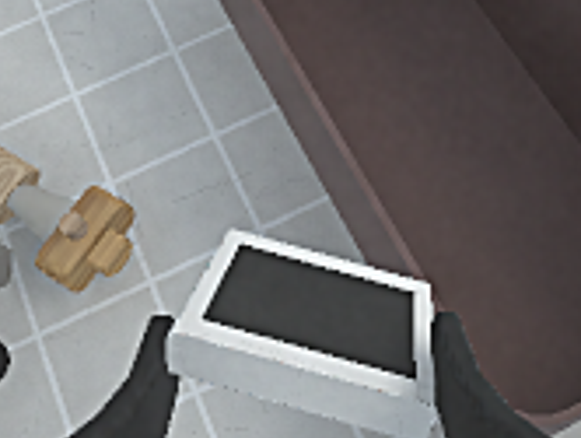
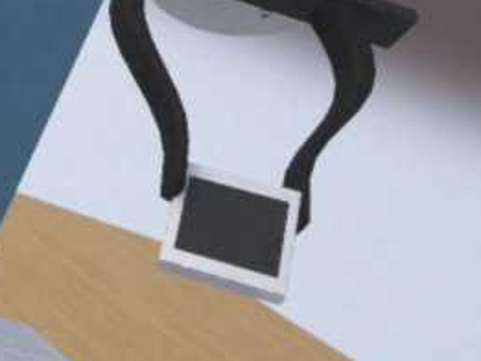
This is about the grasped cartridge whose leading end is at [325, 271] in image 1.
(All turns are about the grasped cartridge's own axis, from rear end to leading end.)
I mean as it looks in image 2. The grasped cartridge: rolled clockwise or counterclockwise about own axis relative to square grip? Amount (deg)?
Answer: Counterclockwise, 15 degrees

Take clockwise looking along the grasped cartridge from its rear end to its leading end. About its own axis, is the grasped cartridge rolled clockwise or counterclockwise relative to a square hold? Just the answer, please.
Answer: Clockwise
